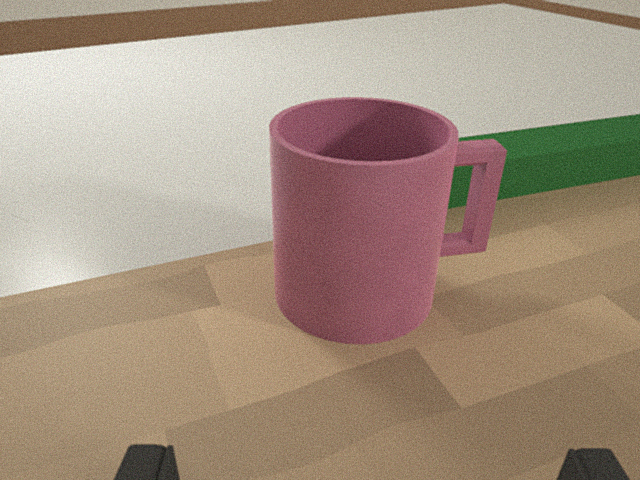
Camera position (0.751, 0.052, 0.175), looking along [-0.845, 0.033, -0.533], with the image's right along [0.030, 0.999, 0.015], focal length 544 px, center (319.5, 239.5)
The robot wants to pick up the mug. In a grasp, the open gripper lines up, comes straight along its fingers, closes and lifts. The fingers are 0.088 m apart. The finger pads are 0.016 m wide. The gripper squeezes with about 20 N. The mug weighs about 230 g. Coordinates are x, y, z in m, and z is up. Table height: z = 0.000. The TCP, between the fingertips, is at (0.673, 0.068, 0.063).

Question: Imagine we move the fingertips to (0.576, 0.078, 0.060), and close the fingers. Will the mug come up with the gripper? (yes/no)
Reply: no
